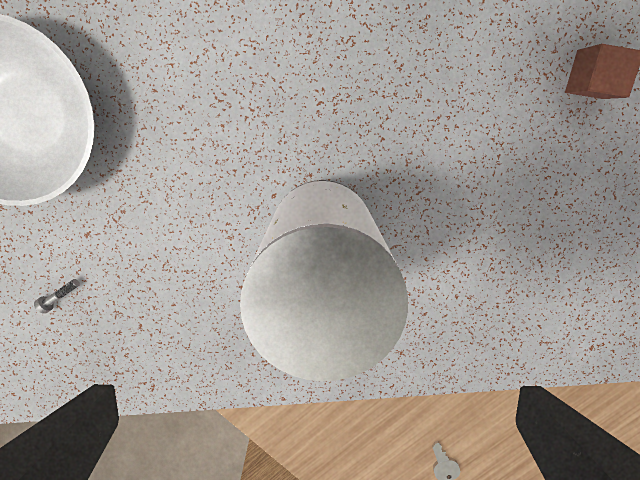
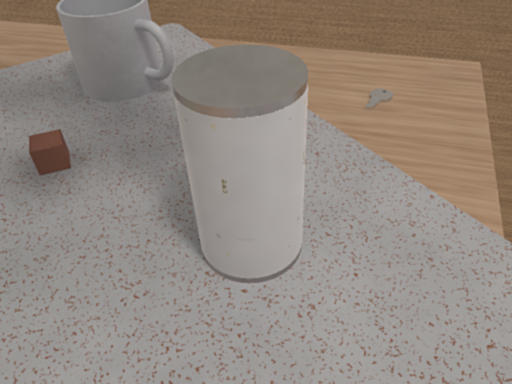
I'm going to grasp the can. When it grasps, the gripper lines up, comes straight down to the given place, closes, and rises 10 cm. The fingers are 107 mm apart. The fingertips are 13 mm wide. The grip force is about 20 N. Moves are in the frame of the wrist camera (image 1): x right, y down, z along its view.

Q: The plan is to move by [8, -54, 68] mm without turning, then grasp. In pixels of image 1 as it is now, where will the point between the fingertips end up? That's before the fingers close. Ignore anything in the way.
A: [337, 215]

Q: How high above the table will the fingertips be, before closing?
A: 97 mm

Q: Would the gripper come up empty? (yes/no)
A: yes

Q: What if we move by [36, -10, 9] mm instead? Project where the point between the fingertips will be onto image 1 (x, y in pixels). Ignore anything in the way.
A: [441, 356]

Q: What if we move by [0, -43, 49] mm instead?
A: [318, 241]

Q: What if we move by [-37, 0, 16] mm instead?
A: [196, 382]

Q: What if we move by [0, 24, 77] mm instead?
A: [318, 390]

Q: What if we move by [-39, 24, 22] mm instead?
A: [195, 450]

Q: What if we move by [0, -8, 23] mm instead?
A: [318, 349]

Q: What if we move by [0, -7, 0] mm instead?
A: [317, 375]

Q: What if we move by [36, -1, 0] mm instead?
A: [451, 399]
